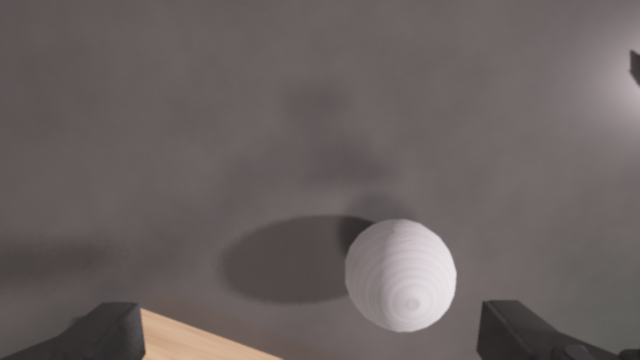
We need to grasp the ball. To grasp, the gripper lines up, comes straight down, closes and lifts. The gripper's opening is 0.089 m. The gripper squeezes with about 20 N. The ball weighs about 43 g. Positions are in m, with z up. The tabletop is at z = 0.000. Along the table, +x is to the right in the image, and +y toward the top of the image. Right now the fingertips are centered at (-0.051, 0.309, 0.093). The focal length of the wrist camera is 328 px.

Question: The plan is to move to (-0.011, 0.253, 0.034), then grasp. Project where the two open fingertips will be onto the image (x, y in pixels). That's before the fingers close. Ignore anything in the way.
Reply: (305, 346) and (489, 345)

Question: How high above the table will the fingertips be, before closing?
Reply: 0.034 m

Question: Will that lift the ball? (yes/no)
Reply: no

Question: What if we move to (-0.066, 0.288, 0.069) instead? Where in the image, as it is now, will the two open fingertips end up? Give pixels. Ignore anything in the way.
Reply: (145, 335) and (398, 333)

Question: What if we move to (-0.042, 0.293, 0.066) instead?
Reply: (214, 316) and (462, 315)

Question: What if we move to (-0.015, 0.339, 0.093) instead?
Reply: (278, 217) and (634, 217)

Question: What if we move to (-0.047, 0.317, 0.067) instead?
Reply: (194, 256) and (456, 255)

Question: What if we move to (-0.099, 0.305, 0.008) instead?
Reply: (134, 226) and (307, 226)

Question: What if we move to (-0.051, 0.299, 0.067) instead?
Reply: (185, 302) and (438, 300)

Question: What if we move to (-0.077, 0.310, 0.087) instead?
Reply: (61, 309) and (377, 307)

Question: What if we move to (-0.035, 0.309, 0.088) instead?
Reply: (211, 314) and (524, 312)
